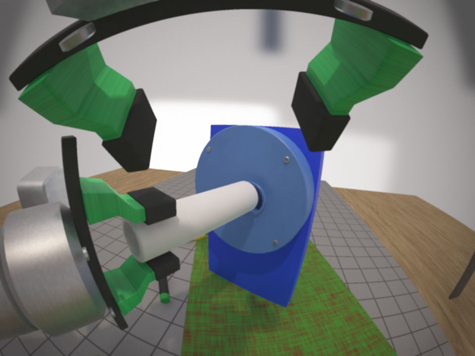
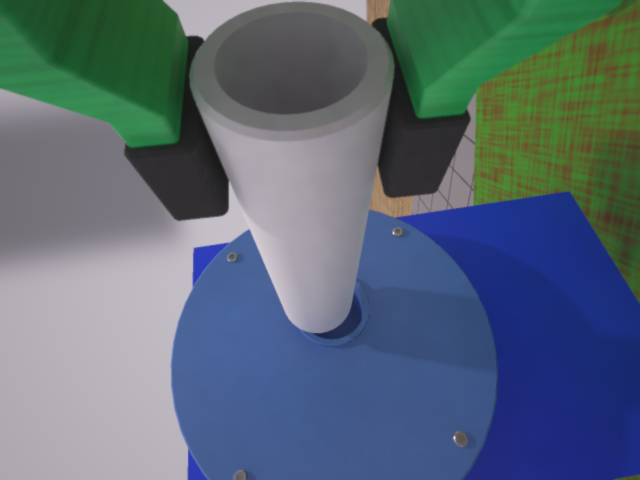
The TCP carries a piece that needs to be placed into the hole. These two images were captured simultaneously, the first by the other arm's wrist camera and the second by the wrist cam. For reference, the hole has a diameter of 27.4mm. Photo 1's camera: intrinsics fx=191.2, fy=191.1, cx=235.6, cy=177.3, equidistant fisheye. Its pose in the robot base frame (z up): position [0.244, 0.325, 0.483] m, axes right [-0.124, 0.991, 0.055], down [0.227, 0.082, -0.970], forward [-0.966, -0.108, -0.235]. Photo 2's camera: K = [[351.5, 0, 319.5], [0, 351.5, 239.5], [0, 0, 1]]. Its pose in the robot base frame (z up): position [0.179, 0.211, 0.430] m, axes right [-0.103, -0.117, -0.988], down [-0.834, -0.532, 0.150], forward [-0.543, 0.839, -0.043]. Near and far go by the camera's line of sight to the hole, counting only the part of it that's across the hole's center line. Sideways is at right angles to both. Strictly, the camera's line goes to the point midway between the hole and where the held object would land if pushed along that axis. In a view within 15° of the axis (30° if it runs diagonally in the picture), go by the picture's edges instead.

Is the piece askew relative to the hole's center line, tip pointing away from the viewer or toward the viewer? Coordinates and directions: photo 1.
Toward
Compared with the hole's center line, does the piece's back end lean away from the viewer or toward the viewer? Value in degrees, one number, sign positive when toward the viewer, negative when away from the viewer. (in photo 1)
-2
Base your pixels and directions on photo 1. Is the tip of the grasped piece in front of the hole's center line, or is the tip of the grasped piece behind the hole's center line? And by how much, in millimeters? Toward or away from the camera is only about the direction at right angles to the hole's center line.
In front, 3.7 mm
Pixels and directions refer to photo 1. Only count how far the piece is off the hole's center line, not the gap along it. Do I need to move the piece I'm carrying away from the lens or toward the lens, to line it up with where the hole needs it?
I need to move it away from the lens.
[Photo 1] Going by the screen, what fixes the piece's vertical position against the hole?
Bring it lower
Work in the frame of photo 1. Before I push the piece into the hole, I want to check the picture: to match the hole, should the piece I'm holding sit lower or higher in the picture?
lower
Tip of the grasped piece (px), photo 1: (244, 196)
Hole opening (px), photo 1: (249, 198)
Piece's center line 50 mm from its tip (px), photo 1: (202, 212)
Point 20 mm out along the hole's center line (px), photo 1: (237, 204)
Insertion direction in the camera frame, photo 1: [0.58, -0.16, 0.80]
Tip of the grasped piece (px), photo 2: (317, 298)
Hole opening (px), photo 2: (331, 306)
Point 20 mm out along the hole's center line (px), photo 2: (331, 289)
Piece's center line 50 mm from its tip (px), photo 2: (311, 241)
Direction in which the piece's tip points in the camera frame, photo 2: [0.03, 0.45, 0.89]
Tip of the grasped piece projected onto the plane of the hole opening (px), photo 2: (318, 306)
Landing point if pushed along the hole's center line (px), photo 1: (250, 193)
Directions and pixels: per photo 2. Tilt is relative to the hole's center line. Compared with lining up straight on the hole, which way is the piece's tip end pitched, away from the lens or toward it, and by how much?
Away from the lens, 2°
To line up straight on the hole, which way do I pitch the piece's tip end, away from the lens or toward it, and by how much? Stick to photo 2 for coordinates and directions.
Toward the lens, 2°
